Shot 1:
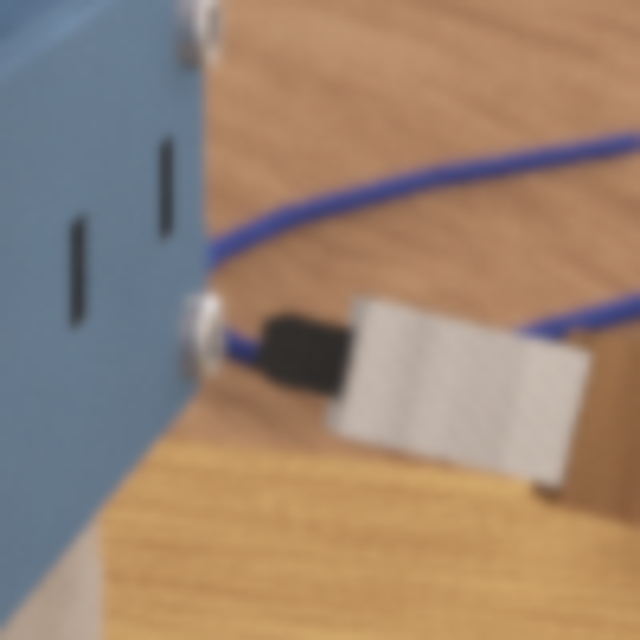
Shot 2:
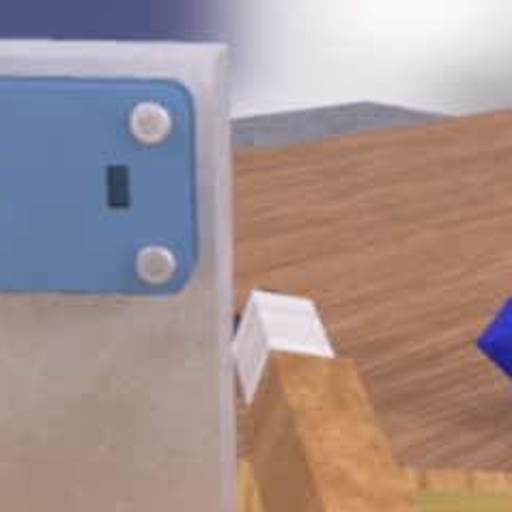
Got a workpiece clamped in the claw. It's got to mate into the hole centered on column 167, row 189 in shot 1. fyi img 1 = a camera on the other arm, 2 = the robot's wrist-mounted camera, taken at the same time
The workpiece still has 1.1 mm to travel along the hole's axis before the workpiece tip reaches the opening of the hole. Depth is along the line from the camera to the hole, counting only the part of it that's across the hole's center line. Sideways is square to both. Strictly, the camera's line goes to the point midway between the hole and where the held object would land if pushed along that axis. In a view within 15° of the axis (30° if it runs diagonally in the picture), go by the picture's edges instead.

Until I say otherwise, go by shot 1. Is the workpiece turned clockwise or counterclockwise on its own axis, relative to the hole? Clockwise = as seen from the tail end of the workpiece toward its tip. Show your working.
Across its tip, its midline runs from (253, 368) to (264, 317)
Matched to the hole, that would run from (252, 367) to (265, 319)
So it's rolled about 17° clockwise
Answer: clockwise
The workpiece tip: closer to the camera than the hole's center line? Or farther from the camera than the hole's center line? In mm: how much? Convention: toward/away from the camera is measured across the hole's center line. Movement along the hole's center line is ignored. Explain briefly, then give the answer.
Shot 1: tip at (259, 343), hole at (167, 189)
Shot 2: tip at (262, 299), hole at (118, 186)
Let g be the gap along the axis, d the offset away from shot 1's camera, and s the offset downward in shot 1
s ≈ 10.6 mm
In shot 1 it looks 7.8 mm out along the axis: 0.97 g + 0.25 d - 0.01 s = 7.8
In shot 2 it looks 28.7 mm across the axis (right is positive): 0.9 d + 0.43 s = 28.7
Solving: g = 1.2 mm, d = 26.8 mm
Answer: farther, 26.8 mm
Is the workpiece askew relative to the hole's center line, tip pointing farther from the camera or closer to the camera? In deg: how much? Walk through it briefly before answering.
If it were straight, the workpiece would be seen about 77° from end-on
It's seen about 96° from end-on
Its tail end leans 96 - 77 = 19° farther from the camera, so its tip points closer to the camera
Answer: closer, 19°
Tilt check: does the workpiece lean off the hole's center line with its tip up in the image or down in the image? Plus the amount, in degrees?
up, 9°
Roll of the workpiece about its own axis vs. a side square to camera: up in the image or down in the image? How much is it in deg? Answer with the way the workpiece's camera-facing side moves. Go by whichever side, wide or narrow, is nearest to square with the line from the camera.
Can't tell exactly from this view: somewhere between 18° up and 22° down. I'd look again from closer, or from another side.
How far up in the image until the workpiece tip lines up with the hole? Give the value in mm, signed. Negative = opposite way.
10.6
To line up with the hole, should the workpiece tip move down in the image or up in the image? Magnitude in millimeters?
up, 10.6 mm
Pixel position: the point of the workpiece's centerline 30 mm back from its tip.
(624, 430)
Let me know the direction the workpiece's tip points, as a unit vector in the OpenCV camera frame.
[-0.95, -0.21, -0.22]
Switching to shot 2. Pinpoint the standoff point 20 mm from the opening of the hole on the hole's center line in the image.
(89, 219)
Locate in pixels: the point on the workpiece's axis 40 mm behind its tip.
(320, 464)
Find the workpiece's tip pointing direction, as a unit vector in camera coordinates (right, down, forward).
[-0.25, -0.53, 0.81]
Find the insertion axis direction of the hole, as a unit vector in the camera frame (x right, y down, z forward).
[0.01, -0.32, 0.95]
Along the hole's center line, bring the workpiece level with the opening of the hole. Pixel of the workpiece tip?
(263, 297)
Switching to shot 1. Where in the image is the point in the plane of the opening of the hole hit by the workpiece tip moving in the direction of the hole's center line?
(245, 341)
